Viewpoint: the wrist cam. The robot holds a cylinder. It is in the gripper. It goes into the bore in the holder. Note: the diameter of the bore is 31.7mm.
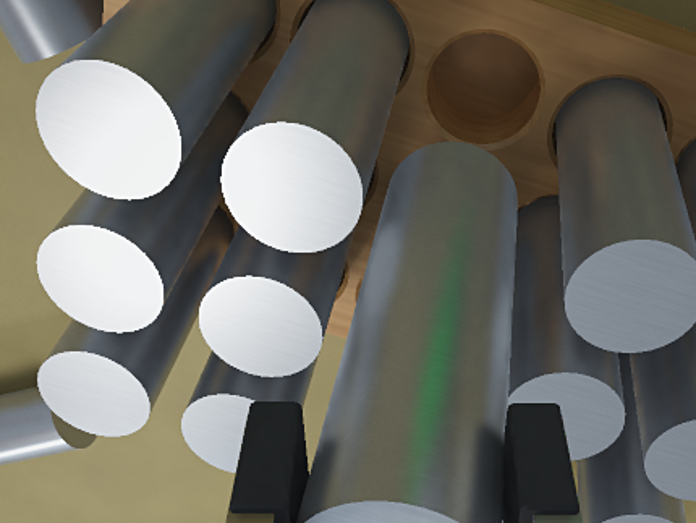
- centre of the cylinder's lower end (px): [451, 202]
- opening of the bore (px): [482, 92]
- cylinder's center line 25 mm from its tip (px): [441, 265]
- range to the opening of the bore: 25.3 cm
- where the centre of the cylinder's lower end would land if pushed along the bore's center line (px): [467, 91]
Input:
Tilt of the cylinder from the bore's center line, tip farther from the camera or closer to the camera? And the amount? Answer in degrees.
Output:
1° closer
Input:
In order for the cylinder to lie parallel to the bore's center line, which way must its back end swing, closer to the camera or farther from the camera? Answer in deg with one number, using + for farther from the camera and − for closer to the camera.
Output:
-1
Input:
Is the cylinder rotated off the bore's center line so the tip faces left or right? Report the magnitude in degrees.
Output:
1° right
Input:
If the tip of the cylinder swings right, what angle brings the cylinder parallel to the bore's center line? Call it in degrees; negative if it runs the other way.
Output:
-1
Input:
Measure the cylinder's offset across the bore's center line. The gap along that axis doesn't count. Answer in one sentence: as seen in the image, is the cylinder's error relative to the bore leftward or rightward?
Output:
Its error is leftward.
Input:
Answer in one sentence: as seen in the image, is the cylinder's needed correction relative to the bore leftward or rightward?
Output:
Its needed correction is rightward.
